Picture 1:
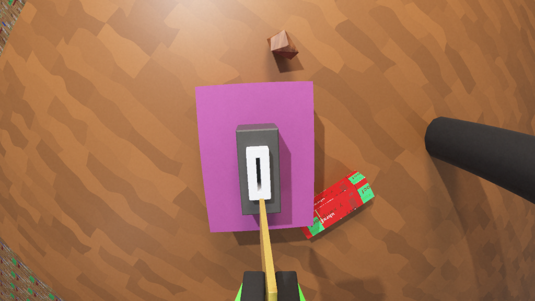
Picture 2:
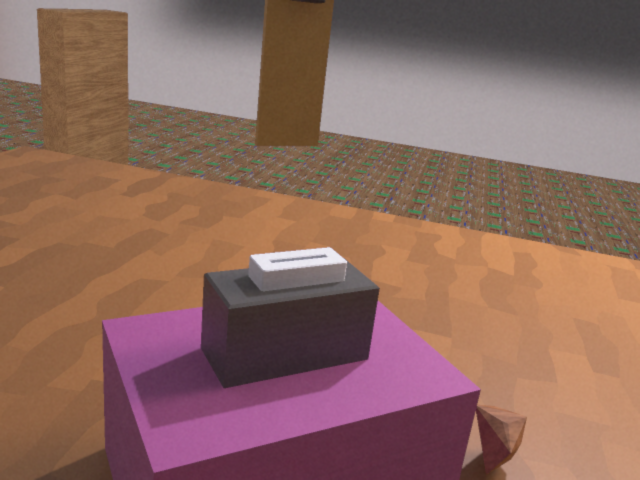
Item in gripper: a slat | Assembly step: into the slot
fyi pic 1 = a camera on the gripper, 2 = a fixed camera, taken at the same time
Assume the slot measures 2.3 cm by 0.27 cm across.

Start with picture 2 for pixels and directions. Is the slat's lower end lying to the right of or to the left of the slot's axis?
Left
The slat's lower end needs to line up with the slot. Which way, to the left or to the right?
Right
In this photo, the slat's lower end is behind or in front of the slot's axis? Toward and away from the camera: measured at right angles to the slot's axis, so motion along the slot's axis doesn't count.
In front
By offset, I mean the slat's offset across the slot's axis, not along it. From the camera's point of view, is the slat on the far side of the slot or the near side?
The near side
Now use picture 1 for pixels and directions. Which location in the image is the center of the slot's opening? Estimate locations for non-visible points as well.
(258, 175)
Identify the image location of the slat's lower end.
(261, 219)
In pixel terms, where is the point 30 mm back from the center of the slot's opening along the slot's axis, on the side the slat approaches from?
(260, 192)
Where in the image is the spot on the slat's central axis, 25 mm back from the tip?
(264, 246)
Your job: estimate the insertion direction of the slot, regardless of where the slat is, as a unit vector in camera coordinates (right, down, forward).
[-0.07, -0.22, 0.97]
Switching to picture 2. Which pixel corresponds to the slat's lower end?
(287, 145)
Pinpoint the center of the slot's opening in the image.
(299, 258)
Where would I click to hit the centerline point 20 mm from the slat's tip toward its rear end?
(292, 87)
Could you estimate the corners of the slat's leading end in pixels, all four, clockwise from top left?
(254, 144), (315, 144), (318, 146), (257, 146)
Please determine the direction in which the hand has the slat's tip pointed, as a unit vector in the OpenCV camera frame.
[-0.11, 0.93, 0.36]
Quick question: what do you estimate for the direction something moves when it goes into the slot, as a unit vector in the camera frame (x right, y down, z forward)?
[-0.11, 0.93, 0.36]
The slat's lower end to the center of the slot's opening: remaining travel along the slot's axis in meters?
0.0434 m
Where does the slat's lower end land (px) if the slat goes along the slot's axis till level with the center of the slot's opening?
(276, 260)
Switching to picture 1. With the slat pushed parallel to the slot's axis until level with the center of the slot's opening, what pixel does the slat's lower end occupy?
(258, 188)
